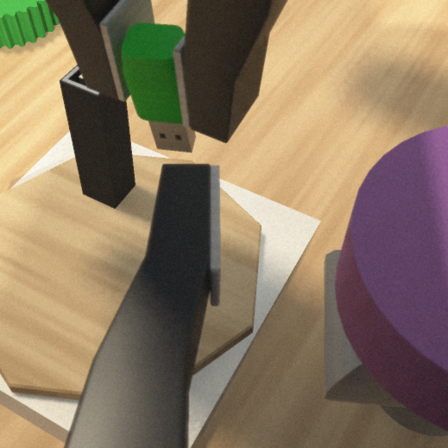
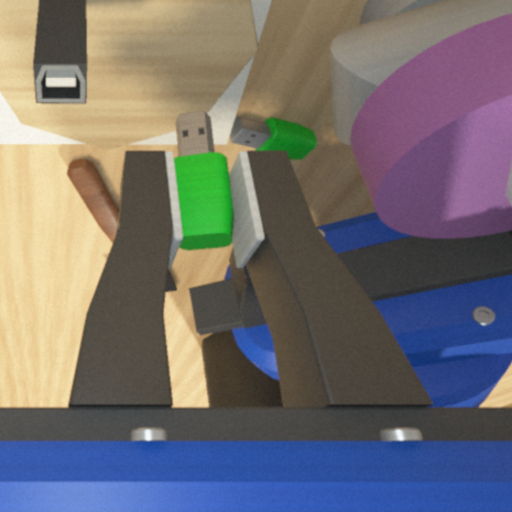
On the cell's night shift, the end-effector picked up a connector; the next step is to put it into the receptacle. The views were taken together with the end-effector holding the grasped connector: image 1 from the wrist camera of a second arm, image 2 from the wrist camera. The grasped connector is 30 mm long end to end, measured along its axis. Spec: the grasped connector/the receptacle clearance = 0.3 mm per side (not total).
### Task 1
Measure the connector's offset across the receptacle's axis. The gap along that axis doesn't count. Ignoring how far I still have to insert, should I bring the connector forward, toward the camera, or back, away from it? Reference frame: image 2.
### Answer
I should bring it forward.

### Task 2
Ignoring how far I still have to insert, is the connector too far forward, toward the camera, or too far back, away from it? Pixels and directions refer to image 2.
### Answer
It's too far back.

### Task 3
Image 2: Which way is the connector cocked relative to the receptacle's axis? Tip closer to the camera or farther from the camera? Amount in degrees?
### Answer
Closer, 13°

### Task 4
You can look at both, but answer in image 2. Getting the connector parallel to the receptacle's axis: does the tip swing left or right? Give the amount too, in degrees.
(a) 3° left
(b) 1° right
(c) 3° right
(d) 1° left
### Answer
a

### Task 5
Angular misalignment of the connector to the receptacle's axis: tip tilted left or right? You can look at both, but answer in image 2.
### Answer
Right

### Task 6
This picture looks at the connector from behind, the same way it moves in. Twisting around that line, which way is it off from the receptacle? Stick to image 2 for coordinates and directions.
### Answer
Counterclockwise.

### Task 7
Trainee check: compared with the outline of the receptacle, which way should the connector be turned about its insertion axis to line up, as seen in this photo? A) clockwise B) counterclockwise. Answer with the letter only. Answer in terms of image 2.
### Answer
A
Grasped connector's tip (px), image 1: [178, 138]
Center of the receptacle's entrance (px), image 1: [91, 76]
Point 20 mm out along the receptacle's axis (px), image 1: [80, 4]
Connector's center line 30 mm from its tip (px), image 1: [153, 42]
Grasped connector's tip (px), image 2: [193, 120]
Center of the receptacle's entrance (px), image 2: [60, 84]
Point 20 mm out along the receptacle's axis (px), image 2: [58, 148]
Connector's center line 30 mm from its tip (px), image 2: [204, 239]
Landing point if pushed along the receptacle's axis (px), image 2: [192, 117]
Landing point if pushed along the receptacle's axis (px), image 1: [178, 142]
